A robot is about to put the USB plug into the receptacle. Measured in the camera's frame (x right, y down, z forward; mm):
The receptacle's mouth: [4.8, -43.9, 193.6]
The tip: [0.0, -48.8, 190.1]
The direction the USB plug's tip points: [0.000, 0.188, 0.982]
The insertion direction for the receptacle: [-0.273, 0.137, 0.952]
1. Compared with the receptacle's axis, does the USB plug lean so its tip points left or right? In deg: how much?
16° right
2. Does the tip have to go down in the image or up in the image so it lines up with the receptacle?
Down
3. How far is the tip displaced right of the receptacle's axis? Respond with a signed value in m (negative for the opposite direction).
-0.0057
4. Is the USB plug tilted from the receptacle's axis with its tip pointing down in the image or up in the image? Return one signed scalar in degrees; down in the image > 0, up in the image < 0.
3
